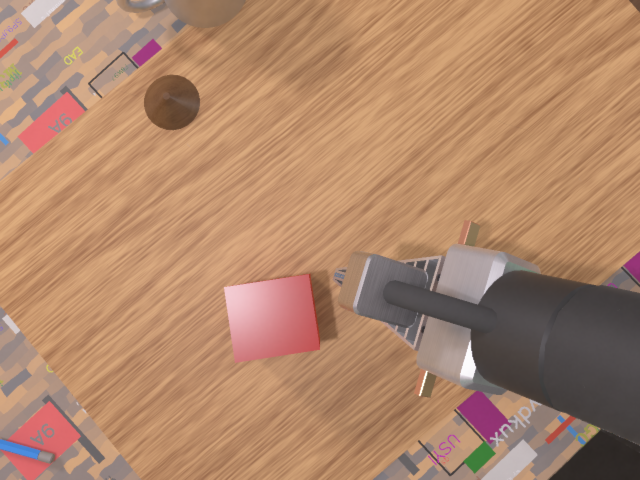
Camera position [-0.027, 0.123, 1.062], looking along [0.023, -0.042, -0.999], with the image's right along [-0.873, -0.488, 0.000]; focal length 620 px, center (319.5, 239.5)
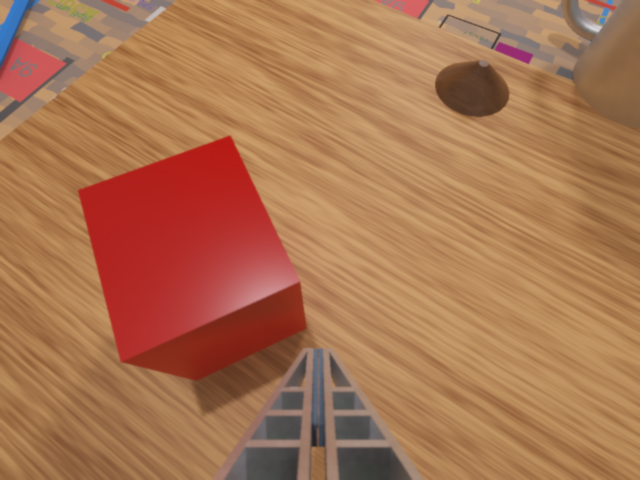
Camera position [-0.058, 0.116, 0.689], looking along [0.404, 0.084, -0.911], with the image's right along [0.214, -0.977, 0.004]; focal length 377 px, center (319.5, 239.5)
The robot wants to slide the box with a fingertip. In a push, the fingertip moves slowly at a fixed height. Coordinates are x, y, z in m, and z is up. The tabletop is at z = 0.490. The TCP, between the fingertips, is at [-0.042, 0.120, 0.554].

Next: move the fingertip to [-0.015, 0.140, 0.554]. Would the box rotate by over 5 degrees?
Yes

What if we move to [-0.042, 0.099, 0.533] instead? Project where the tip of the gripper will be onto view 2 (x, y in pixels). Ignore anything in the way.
[369, 375]

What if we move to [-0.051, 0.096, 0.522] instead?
[370, 402]

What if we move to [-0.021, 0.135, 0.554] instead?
[289, 290]

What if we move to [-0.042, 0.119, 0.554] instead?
[321, 357]

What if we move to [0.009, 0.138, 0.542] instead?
[302, 231]

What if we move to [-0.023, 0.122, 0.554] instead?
[323, 303]

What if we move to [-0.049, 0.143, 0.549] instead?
[248, 365]
